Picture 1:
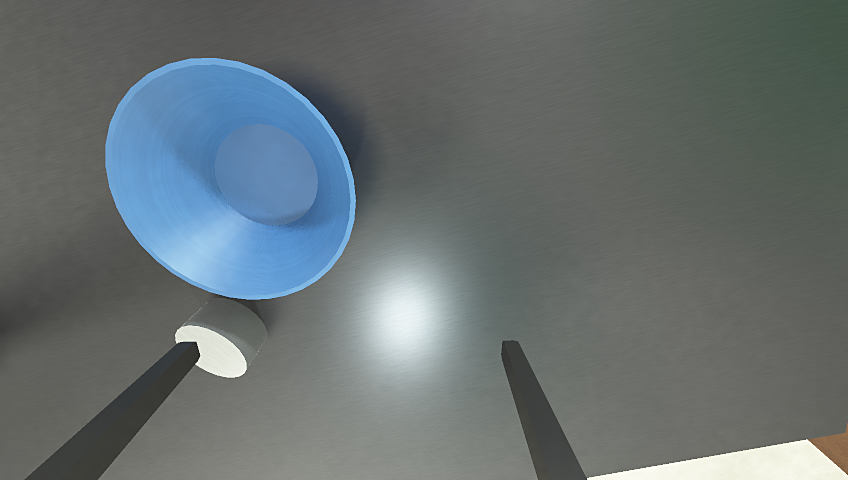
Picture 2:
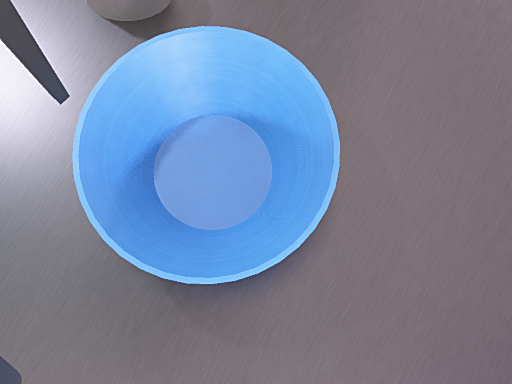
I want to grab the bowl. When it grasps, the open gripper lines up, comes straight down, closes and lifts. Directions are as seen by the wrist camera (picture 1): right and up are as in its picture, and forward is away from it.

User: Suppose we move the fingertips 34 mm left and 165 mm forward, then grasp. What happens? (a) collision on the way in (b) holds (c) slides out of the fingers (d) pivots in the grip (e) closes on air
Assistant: e

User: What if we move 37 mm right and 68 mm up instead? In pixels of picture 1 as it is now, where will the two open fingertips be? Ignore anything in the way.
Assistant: [303, 154] and [606, 153]

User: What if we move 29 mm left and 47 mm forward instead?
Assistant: [201, 318] and [420, 318]

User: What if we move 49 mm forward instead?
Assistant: [262, 317] and [479, 317]

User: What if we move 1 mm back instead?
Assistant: [196, 349] and [502, 348]
